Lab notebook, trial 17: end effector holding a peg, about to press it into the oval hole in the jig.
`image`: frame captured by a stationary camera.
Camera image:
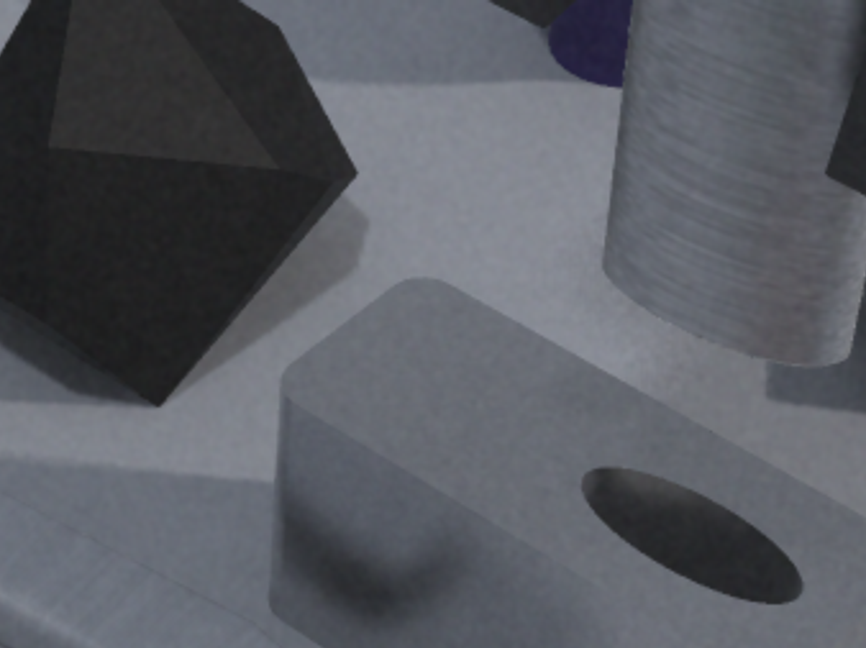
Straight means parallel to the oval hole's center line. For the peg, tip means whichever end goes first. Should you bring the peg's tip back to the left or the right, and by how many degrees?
The left, 2°

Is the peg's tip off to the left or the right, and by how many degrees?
The right, 2°

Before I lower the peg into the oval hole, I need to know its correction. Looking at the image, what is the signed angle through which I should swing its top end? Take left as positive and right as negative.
-2°

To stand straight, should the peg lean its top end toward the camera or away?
toward

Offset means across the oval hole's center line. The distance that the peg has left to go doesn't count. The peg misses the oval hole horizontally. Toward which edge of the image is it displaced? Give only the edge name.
left

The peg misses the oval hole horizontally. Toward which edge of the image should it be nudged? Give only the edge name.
right

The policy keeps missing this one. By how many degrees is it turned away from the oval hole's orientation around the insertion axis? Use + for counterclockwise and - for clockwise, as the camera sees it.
4°

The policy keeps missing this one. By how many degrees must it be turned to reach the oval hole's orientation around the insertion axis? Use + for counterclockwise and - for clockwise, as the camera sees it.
-4°
